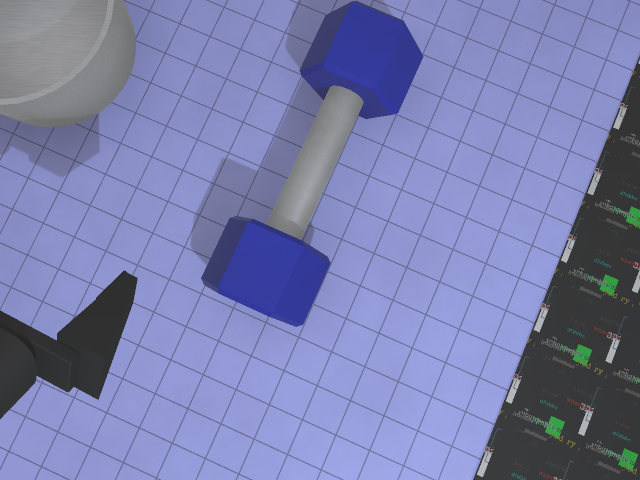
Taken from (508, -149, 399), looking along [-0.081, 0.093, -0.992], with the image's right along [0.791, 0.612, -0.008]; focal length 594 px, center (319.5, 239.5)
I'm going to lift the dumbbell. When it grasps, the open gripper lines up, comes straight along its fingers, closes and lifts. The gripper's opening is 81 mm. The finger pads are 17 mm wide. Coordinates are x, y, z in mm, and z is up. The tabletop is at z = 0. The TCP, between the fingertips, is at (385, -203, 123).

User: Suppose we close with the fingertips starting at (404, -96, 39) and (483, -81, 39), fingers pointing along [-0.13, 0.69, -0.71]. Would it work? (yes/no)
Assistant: no
